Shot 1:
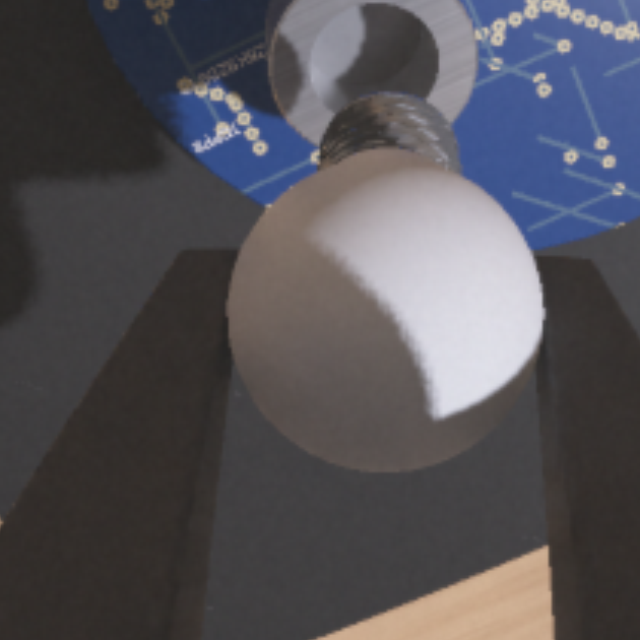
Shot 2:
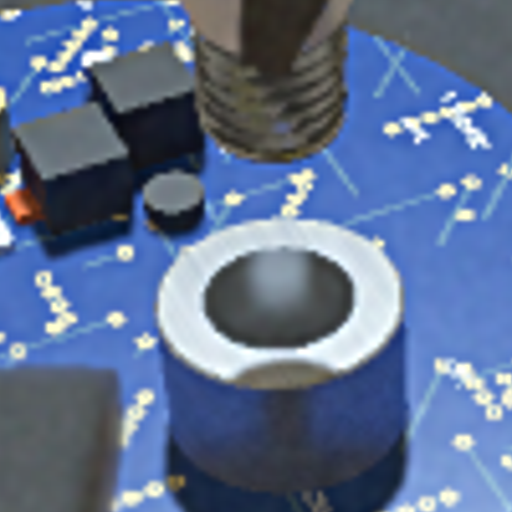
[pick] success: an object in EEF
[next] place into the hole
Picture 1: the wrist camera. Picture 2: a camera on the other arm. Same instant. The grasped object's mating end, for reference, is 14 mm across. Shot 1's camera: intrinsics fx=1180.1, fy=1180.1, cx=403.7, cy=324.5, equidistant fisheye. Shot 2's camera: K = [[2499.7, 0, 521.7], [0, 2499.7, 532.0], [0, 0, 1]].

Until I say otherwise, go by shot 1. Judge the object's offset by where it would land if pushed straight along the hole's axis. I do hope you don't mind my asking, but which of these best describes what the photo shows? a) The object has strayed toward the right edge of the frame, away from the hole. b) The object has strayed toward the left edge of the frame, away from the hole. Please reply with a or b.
b
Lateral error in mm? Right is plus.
-2 mm
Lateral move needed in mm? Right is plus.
2 mm
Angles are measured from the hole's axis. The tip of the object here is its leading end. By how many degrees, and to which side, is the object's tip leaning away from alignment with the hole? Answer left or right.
8 degrees, right
